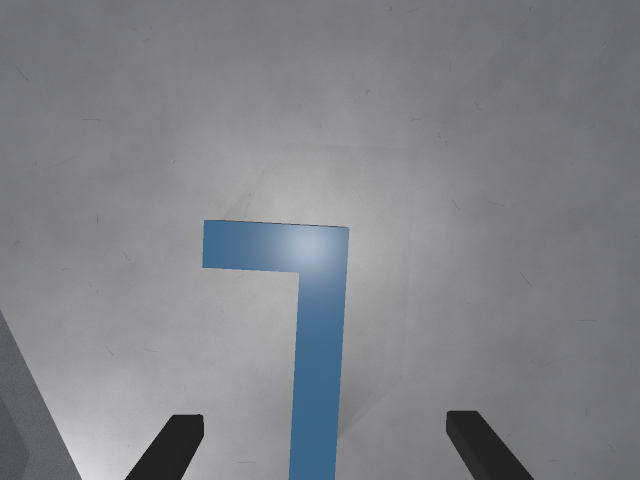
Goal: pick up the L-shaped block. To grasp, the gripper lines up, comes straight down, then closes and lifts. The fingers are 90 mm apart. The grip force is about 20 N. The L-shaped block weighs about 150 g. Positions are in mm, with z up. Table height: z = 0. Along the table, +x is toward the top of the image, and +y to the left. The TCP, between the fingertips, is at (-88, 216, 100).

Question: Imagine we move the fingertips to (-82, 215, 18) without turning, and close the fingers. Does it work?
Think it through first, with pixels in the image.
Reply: Open fingertips: (248, 339) and (399, 337)
Their height above the table: 18 mm
Way in: clear.
The fingers overlap it by 16 mm from their tips.
Width at the pads: 26 mm
Once gripped, the pads press on it head-on.
Weight: about 150 g
Center of mass: (302, 318), 14 mm horizontally from the middle of where it's gripped
The pads can hold that.
Answer: Yes.
